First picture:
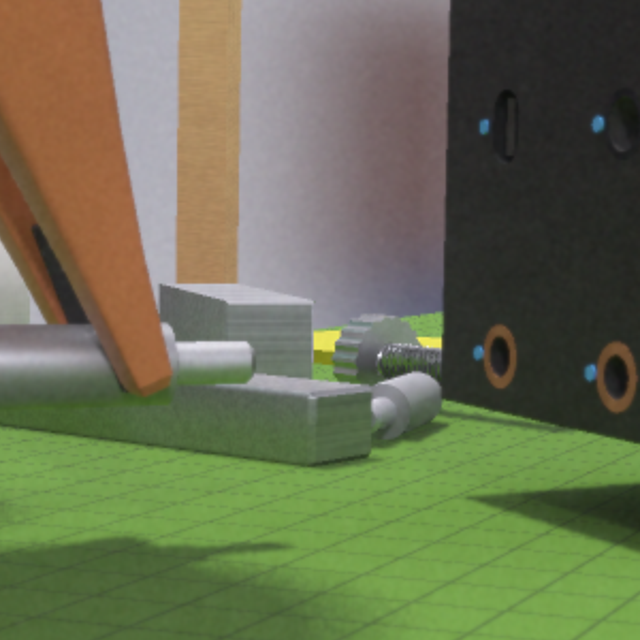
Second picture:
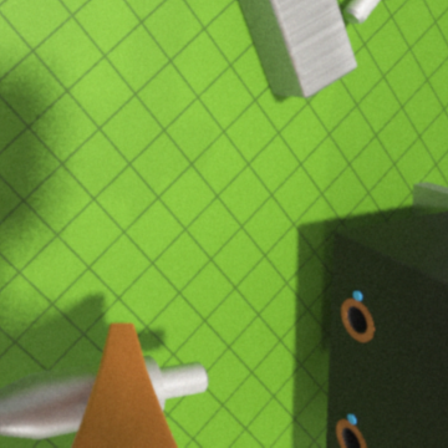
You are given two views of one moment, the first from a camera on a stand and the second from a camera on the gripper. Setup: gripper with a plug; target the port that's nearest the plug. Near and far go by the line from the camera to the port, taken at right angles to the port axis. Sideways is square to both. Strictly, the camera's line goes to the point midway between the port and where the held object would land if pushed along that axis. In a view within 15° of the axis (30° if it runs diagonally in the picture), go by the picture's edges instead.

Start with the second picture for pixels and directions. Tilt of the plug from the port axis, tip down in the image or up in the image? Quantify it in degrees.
4 degrees down
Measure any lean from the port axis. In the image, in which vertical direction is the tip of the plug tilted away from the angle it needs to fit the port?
Down
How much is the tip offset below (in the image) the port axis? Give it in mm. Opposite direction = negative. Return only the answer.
2.9
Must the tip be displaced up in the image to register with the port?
Yes
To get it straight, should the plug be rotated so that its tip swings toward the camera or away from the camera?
Toward the camera
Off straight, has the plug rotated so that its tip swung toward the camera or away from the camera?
Away from the camera
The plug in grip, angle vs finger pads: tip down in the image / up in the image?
Down
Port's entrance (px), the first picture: (499, 356)
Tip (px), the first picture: (251, 362)
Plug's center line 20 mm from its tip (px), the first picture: (93, 365)
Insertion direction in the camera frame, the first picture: [0.81, -0.02, 0.58]
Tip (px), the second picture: (203, 375)
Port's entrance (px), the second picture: (357, 320)
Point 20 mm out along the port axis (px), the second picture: (281, 339)
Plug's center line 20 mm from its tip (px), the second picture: (108, 392)
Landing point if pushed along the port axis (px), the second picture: (358, 335)
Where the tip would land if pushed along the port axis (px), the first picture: (511, 354)
